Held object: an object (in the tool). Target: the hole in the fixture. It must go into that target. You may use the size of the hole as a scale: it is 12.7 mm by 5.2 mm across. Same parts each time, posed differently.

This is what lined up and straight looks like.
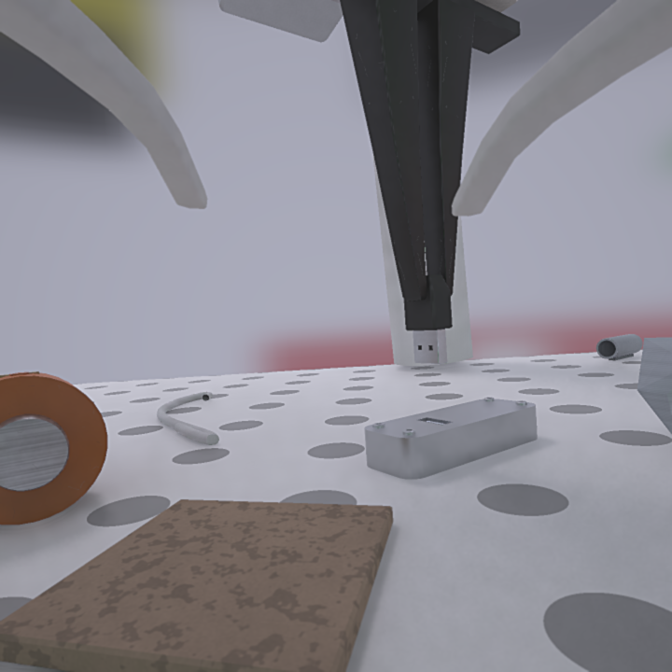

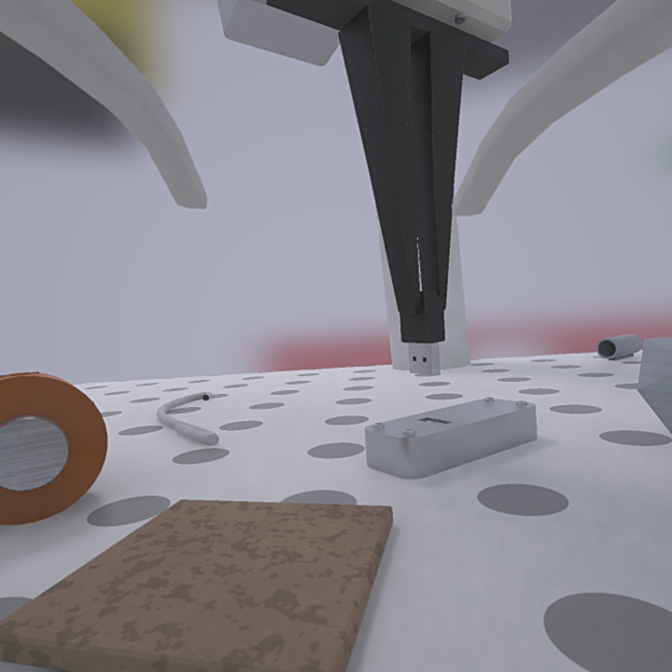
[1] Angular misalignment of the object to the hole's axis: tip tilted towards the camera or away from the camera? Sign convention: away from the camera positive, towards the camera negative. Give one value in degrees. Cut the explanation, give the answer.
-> 1.9
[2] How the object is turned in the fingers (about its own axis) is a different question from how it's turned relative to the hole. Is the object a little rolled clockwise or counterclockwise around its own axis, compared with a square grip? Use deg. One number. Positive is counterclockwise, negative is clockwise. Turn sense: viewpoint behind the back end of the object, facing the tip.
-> 0.0
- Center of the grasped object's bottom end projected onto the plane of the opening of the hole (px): [427, 416]

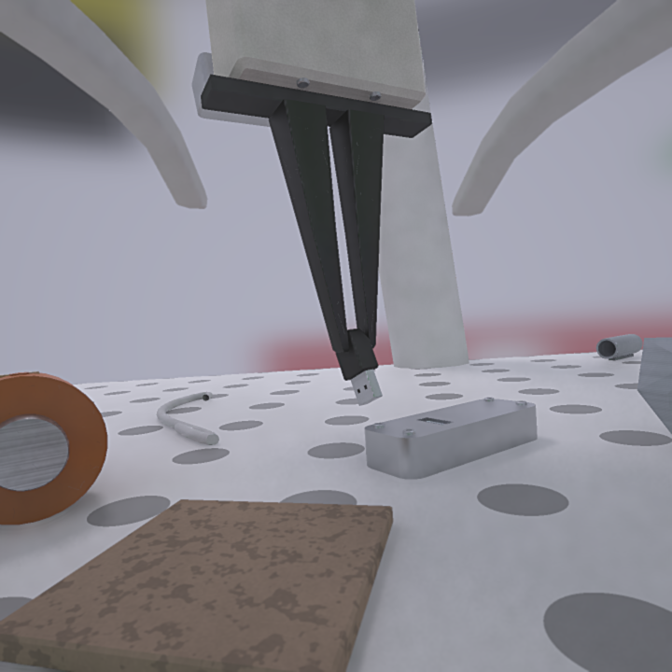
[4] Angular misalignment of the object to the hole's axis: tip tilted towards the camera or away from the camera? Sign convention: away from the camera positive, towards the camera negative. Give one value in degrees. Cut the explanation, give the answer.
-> -16.3
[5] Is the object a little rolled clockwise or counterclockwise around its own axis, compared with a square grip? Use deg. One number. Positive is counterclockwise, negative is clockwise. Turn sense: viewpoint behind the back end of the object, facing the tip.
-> 4.9
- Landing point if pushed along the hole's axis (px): [371, 411]

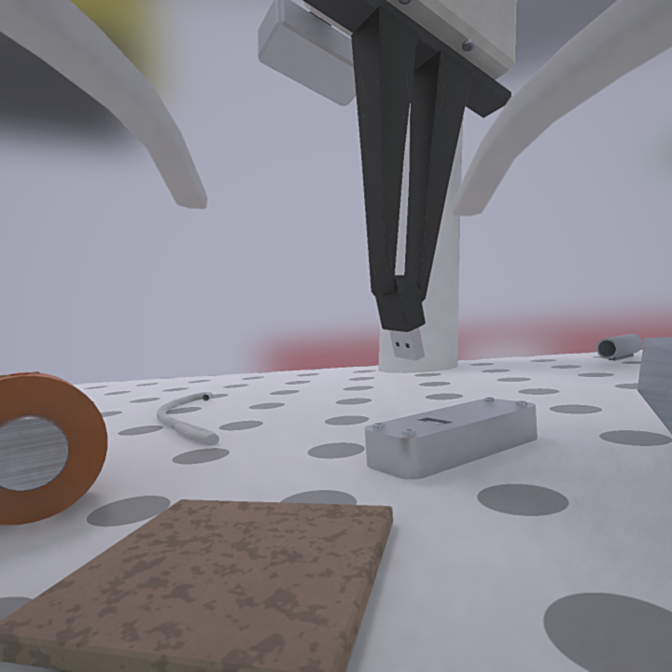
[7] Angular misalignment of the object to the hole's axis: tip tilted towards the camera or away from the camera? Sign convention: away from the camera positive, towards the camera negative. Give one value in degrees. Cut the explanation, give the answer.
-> 14.6
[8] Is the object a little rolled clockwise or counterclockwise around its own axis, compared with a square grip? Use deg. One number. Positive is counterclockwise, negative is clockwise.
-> 2.6
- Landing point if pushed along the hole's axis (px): [413, 417]

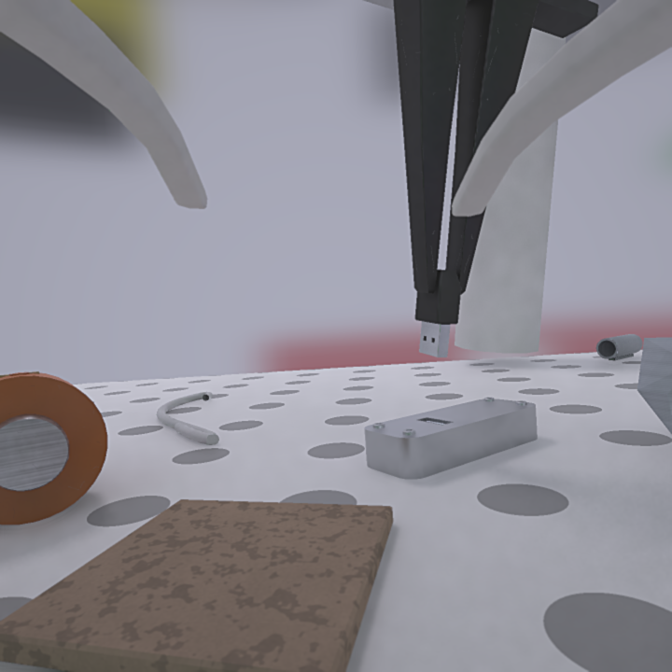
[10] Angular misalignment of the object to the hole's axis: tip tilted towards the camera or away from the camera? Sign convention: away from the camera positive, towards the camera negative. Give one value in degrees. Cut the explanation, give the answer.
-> 3.0
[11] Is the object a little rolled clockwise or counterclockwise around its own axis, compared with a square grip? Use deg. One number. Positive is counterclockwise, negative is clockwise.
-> 0.0
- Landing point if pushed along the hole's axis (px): [436, 417]
